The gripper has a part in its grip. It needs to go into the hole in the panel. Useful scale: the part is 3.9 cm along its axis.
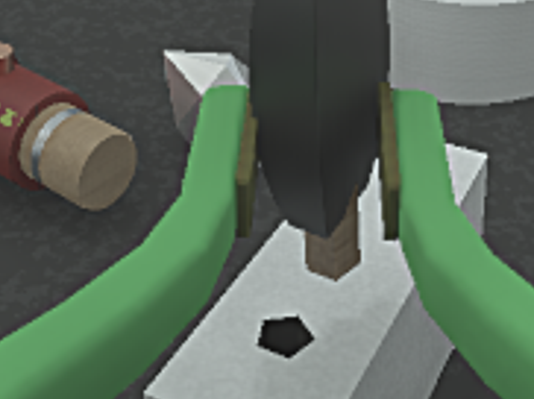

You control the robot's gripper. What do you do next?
Swing the part's upper end 4° right and 5° away from the camera, pivoting on its lower end. Turn it 4° counterclockwise, as seen from its upper end. Move the part 4.7 mm left and 1.0 mm toward the camera. Then slide it straight in.
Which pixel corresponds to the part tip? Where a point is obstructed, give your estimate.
(332,261)
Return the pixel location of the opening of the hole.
(284,335)
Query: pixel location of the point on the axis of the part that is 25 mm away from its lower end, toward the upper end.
(321,49)
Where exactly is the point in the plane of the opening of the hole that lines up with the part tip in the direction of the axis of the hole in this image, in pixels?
(330,329)
